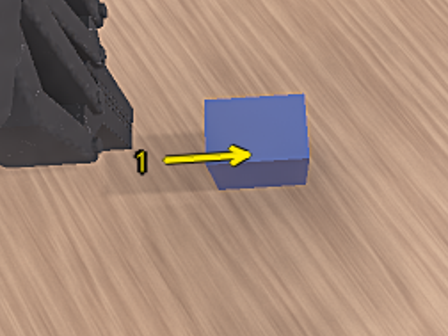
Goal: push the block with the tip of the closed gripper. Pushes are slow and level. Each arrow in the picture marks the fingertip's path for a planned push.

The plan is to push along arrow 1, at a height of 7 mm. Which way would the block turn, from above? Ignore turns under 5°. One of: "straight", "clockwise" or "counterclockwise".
straight
